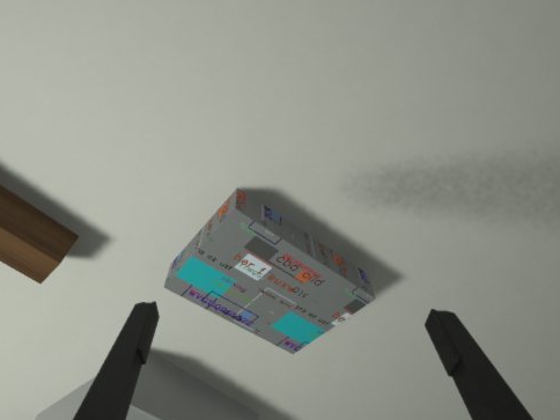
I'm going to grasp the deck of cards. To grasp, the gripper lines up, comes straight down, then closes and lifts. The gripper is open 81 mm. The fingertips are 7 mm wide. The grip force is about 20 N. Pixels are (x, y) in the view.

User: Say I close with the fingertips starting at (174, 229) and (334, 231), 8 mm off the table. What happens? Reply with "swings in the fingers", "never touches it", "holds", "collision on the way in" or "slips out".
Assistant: slips out
